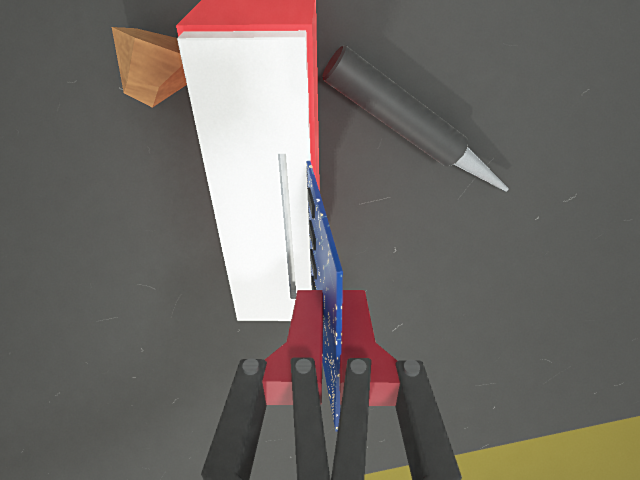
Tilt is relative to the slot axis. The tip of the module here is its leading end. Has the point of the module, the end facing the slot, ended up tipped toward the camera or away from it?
Away from it

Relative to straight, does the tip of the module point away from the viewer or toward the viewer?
away

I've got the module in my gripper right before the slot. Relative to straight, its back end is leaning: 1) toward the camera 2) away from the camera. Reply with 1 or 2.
1

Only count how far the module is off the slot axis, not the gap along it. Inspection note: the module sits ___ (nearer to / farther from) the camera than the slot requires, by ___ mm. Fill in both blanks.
Farther from, 0.9 mm

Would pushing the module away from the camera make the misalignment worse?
Yes

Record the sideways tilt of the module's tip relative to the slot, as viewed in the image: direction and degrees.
Left, 9.5°

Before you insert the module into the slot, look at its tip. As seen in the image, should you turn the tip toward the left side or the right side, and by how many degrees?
The right side, 9.5 degrees

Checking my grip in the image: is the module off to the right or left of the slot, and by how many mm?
Right, 9.8 mm

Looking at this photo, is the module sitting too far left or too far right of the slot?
It's sitting too far right.
